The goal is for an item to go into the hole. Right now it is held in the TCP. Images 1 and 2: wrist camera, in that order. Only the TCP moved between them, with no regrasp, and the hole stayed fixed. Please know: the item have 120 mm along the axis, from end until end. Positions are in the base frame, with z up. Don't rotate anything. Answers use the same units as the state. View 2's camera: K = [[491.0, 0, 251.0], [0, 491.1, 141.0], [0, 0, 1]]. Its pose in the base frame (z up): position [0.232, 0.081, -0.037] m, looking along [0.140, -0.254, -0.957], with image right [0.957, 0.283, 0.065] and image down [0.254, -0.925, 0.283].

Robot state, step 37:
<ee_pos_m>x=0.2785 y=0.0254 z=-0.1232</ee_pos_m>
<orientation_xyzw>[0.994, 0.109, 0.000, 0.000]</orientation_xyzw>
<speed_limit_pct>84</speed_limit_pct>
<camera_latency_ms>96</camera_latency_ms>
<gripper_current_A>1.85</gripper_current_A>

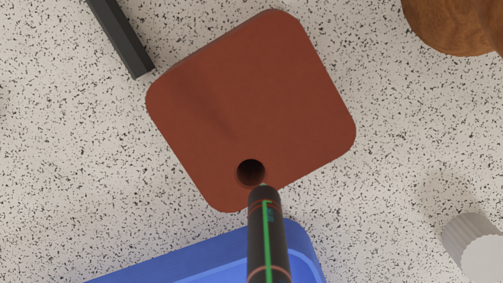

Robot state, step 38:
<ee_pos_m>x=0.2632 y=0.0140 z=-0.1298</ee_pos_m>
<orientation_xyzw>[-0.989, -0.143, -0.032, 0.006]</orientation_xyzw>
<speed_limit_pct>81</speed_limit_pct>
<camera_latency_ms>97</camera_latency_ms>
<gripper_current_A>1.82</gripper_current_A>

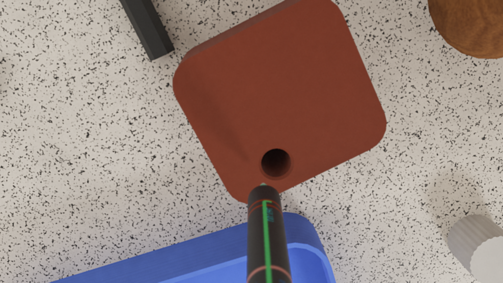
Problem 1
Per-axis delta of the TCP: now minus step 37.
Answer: x=-0.0153 y=-0.0114 z=-0.0066

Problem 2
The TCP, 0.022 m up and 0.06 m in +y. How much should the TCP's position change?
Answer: x=0.0000 y=0.0600 z=0.0220
